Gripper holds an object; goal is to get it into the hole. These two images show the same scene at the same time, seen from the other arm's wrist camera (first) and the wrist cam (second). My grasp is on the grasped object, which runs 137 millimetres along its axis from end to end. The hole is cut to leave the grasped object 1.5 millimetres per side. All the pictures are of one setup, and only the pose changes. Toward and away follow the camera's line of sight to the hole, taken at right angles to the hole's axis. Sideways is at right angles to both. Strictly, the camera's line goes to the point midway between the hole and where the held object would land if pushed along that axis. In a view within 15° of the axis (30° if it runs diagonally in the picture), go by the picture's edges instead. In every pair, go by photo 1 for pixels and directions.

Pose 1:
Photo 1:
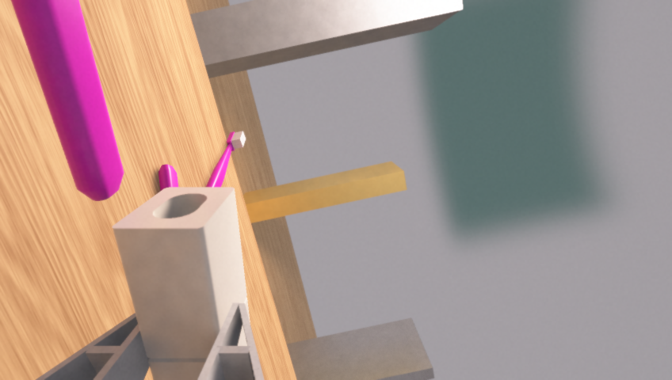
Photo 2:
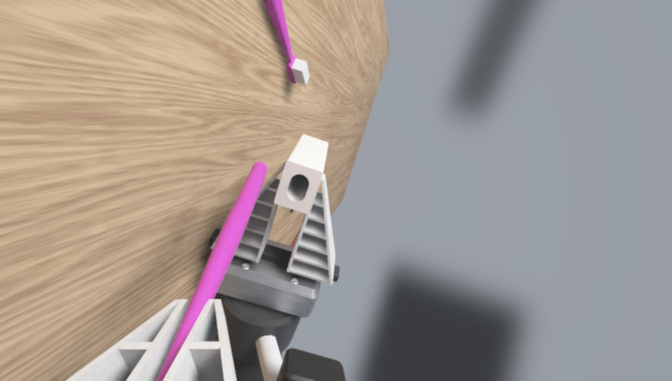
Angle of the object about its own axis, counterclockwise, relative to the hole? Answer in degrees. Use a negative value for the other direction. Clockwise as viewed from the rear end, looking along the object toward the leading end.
0
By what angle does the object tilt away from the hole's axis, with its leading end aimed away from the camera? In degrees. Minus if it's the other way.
9
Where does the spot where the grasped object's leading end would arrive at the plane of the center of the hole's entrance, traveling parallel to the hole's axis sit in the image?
(107, 198)

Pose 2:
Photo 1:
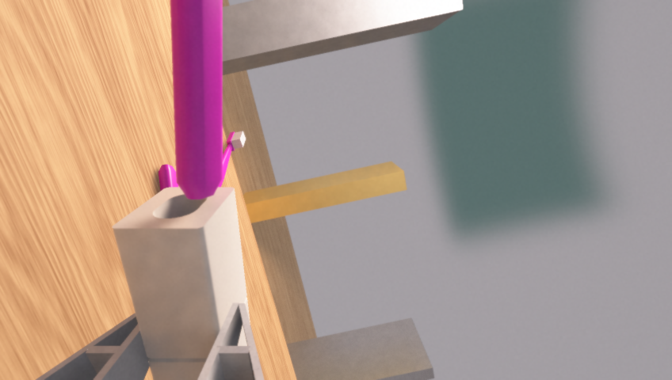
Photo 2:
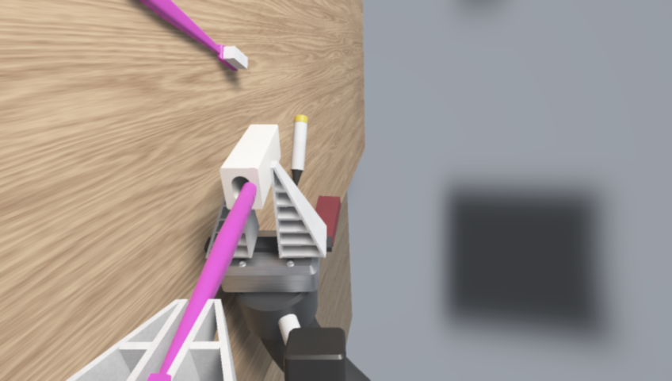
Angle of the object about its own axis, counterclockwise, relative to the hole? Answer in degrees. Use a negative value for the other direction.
-15
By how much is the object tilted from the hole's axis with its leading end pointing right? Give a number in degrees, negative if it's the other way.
-7
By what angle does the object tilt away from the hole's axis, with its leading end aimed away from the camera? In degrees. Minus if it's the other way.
-5
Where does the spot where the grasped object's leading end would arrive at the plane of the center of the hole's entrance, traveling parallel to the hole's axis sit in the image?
(202, 204)

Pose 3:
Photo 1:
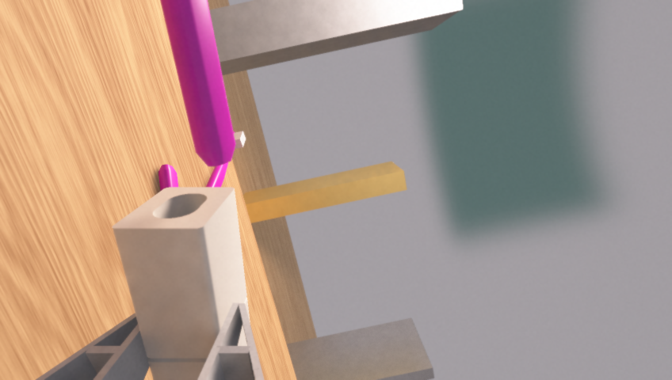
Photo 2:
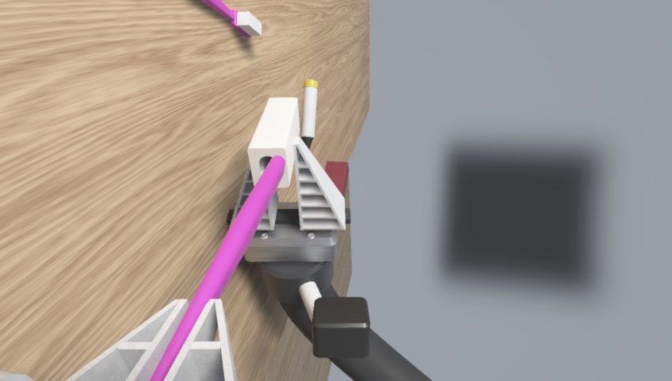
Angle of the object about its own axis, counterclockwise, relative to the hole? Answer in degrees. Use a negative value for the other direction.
-12
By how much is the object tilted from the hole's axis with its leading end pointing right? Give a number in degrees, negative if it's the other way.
4
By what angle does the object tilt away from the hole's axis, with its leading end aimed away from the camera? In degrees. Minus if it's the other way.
-7
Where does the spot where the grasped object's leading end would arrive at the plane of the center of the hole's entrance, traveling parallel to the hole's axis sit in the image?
(223, 192)
